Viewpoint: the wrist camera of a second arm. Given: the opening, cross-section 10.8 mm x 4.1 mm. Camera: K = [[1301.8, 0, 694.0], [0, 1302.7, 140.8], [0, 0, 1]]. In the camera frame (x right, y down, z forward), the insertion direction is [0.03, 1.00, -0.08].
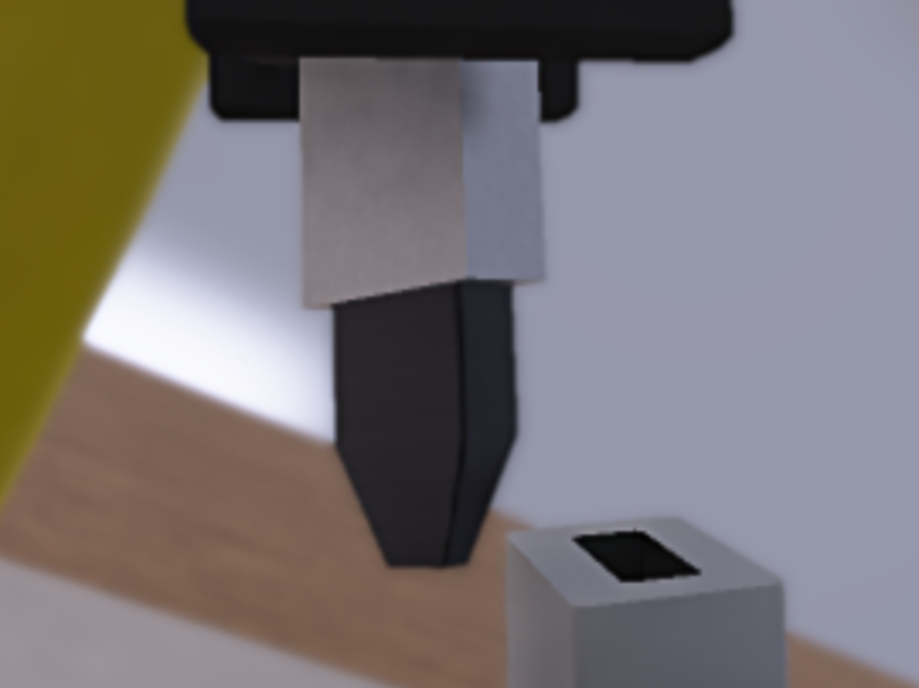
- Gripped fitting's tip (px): (427, 566)
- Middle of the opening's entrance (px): (632, 554)
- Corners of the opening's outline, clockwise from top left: (568, 536), (641, 529), (706, 574), (622, 584)
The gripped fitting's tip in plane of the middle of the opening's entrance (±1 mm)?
Yes
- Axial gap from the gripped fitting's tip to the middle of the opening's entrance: 0.5 mm
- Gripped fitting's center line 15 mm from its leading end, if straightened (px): (423, 252)
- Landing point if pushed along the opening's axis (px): (427, 576)
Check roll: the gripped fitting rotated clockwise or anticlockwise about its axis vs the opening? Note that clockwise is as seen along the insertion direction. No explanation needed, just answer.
Anticlockwise
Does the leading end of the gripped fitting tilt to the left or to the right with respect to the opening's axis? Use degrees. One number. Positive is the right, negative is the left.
1.5
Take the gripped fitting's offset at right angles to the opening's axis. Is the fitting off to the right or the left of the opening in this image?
The left
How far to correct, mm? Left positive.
-10.0 mm
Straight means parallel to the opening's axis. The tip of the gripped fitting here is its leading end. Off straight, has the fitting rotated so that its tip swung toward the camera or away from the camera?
Toward the camera
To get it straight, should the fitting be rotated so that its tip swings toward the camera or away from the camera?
Away from the camera
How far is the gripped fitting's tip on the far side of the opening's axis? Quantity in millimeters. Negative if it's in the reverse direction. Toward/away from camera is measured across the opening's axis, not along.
-2.1
